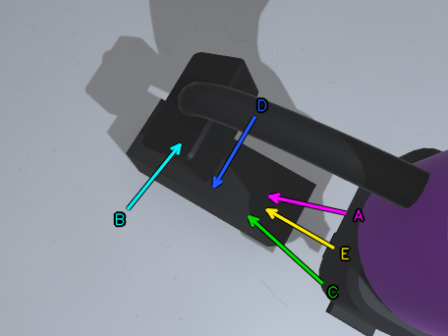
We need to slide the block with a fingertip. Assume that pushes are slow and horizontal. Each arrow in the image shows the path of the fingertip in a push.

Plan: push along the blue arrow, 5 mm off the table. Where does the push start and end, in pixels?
From (254, 117) to (214, 186)

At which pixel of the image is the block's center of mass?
(217, 177)

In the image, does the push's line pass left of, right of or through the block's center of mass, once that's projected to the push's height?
Through it

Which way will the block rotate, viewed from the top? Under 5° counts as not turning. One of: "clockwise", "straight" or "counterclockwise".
straight
